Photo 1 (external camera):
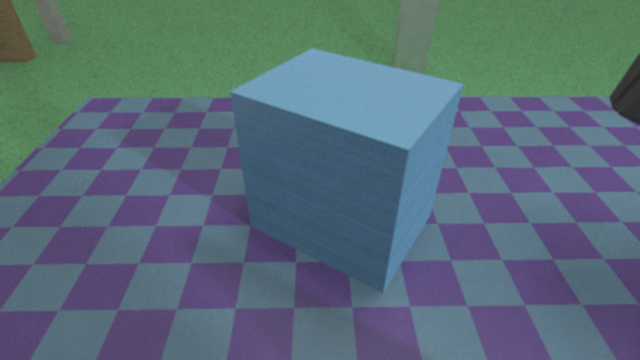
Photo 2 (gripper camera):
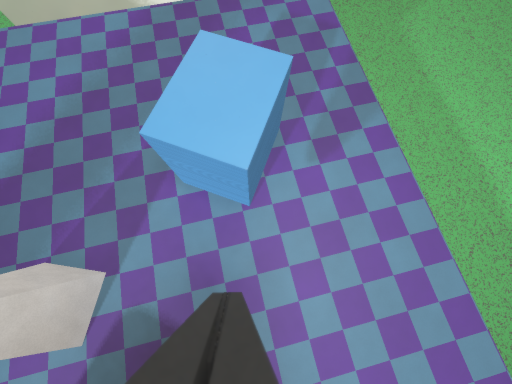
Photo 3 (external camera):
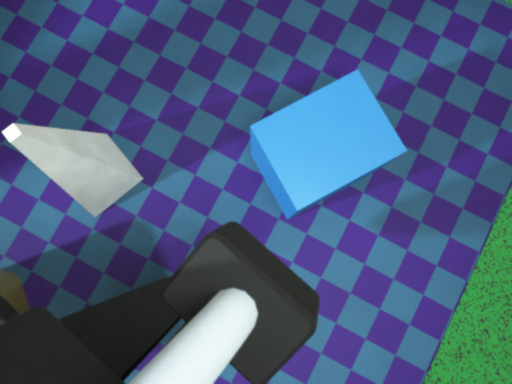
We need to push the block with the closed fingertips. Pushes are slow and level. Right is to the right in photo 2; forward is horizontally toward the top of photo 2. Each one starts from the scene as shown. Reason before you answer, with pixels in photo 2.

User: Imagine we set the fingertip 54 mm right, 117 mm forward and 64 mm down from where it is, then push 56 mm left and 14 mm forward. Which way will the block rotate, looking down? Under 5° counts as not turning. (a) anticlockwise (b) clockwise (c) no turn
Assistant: Center of mass: (228, 130)
Path: (304, 141) to (239, 127)
Looking along the push, its line passes 22 mm right of the center of mass.
Pushing on the right turns it counterclockwise.
Answer: a

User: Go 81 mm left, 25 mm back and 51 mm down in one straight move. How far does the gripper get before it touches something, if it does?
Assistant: Path of the gripper's tip: (227, 307) to (103, 337)
Height above the table: 74 mm to 24 mm
Nothing is in the way.
Answer: All the way
